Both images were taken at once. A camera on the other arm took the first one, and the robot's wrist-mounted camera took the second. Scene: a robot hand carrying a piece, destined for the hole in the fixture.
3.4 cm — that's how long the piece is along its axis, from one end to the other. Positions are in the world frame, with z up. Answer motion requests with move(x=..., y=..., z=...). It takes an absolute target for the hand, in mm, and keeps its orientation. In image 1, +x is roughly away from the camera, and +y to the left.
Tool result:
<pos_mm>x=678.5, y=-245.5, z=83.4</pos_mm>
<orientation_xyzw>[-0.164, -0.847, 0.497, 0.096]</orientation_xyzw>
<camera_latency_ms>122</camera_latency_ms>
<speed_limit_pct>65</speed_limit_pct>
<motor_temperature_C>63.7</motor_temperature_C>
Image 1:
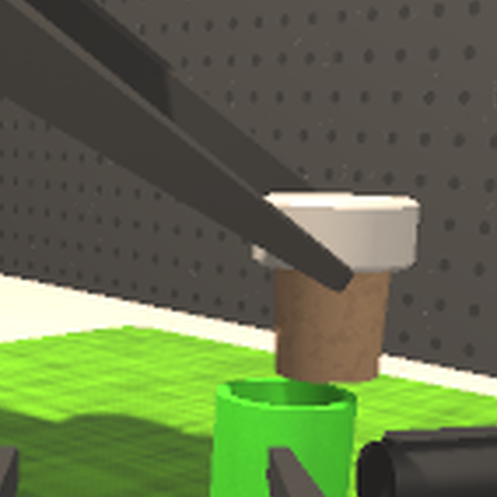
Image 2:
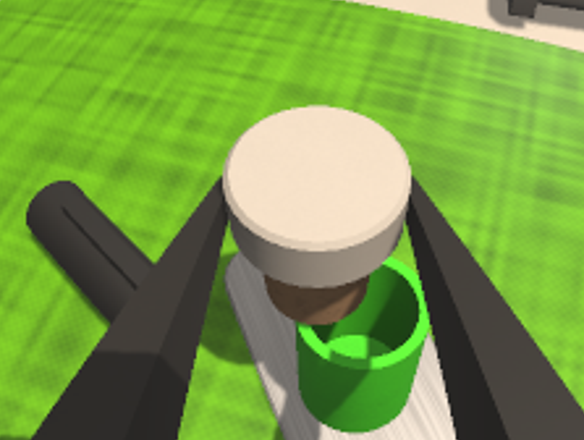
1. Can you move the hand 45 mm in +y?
move(x=678.5, y=-200.5, z=83.4)
